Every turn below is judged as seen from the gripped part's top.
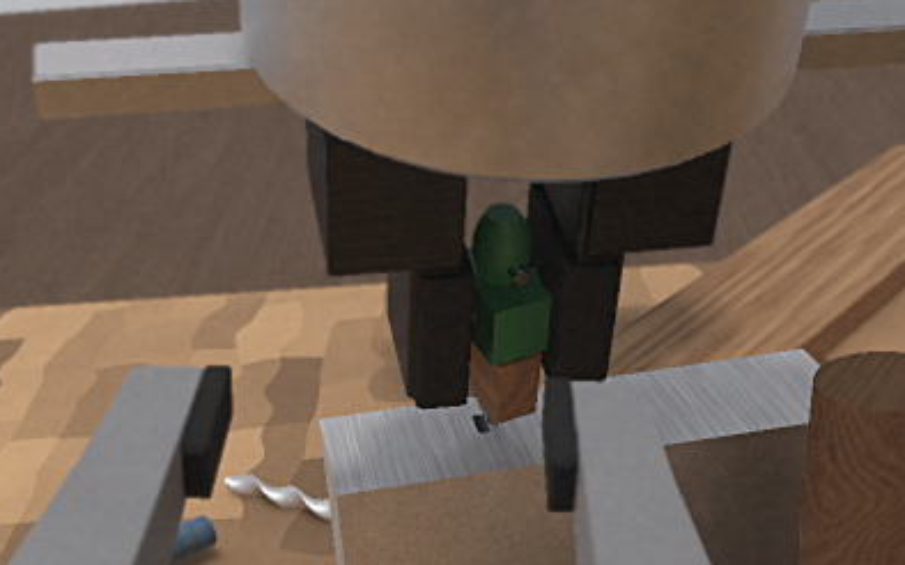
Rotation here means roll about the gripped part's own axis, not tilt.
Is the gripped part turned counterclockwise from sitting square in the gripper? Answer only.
Yes
